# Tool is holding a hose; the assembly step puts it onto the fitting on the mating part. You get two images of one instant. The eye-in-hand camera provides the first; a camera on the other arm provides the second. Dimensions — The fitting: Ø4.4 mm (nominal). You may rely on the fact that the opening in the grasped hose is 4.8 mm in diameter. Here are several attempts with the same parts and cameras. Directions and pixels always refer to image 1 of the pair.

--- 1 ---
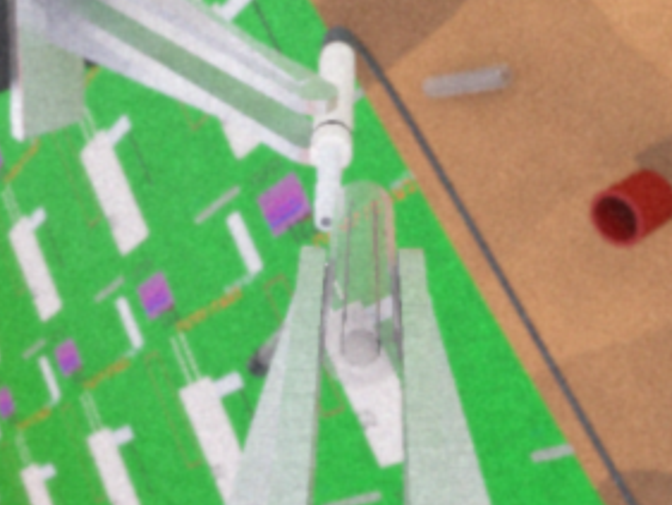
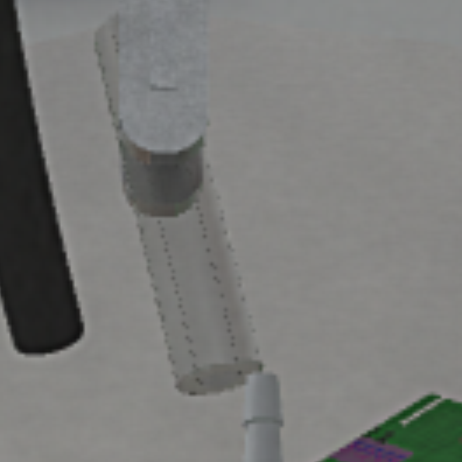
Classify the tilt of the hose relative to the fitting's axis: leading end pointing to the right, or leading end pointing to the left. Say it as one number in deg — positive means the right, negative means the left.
+0.6

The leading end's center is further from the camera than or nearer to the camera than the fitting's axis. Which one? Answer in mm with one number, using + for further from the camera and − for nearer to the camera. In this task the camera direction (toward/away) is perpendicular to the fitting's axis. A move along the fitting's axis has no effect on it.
-4.3
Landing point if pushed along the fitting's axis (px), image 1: (362, 202)

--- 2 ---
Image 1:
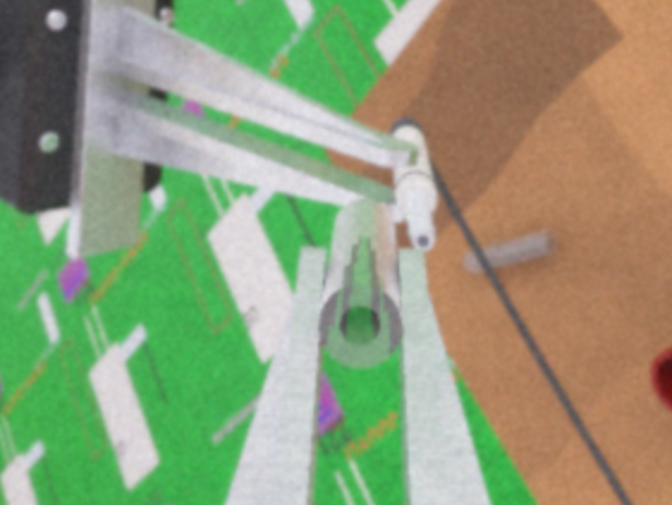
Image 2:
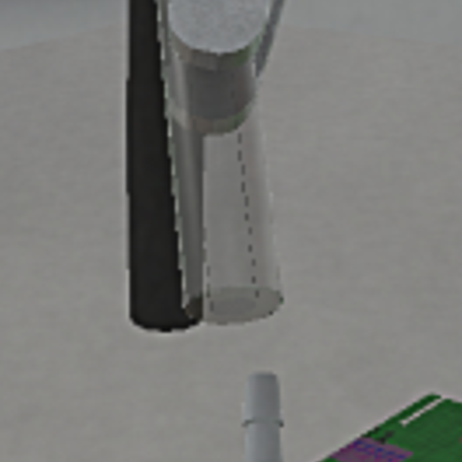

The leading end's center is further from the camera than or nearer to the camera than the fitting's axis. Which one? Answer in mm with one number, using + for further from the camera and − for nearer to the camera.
-4.4
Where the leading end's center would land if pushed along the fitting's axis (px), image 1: (364, 220)

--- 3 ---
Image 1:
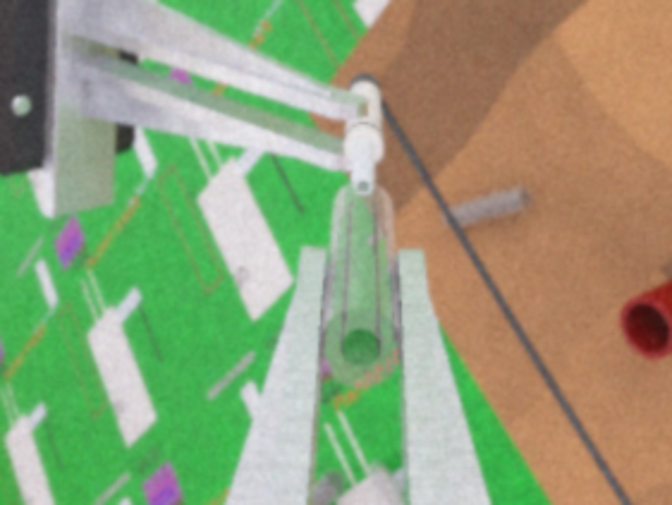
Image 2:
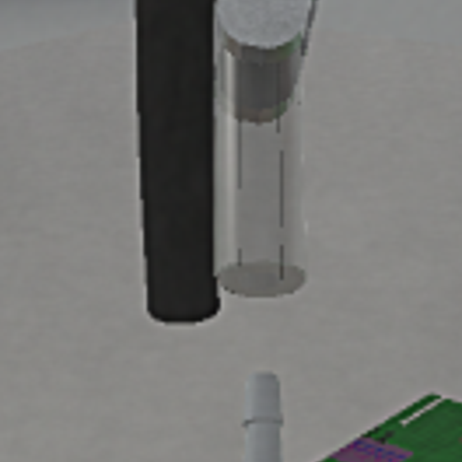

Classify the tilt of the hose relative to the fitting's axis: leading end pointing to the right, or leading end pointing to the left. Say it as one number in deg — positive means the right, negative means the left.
0.0

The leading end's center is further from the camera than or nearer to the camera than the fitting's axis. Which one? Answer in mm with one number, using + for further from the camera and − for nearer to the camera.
0.0
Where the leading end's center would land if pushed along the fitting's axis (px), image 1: (363, 186)

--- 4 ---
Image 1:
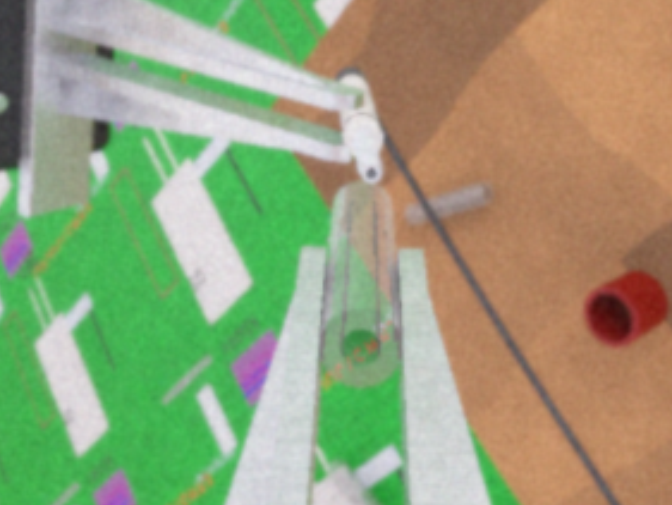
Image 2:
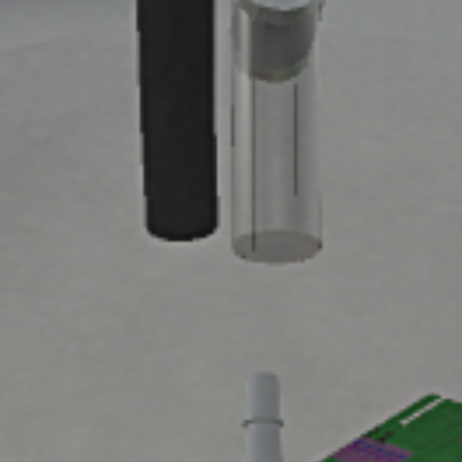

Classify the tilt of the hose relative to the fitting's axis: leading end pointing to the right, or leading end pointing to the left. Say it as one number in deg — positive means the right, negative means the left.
+3.9

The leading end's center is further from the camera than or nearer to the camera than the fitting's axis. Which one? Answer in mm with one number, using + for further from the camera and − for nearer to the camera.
+0.9
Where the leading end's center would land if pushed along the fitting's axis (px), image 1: (357, 181)

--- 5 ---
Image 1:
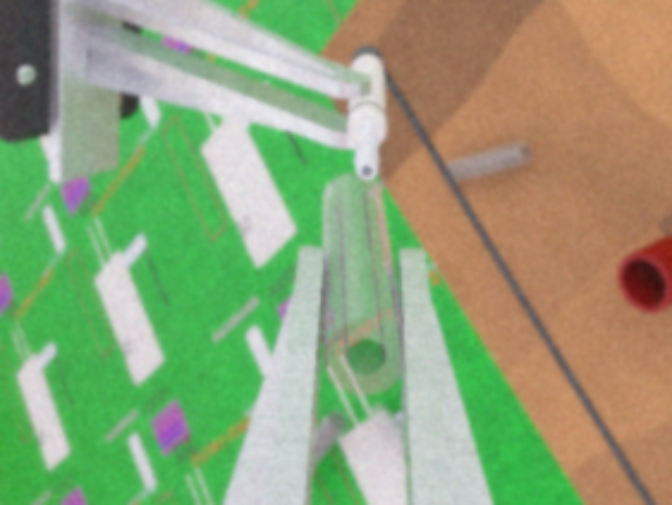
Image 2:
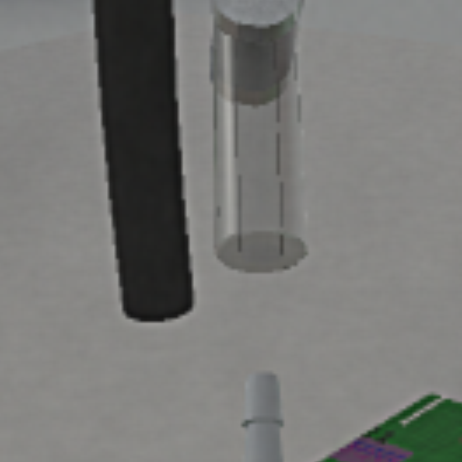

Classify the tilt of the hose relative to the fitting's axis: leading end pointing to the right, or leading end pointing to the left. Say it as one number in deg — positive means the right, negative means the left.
-3.0

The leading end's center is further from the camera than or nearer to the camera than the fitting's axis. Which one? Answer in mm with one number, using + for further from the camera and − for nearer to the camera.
-0.1
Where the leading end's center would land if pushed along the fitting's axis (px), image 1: (353, 170)
